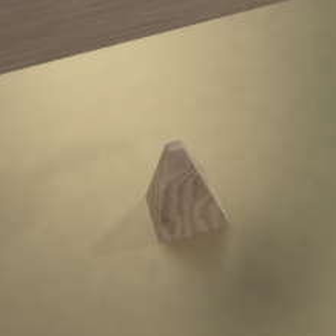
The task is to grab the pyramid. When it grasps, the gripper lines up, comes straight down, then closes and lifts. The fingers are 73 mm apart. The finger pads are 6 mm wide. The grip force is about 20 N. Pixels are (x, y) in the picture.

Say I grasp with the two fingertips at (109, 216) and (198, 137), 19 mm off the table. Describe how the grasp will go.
It slips out as the fingers close.
